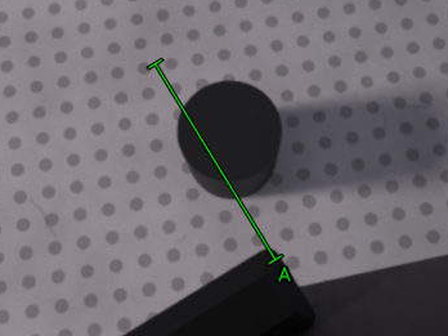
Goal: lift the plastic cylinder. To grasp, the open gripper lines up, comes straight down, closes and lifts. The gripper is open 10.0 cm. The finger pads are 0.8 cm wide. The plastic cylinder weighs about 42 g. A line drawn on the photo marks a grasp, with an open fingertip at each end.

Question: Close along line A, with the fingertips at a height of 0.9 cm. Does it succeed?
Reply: Yes.
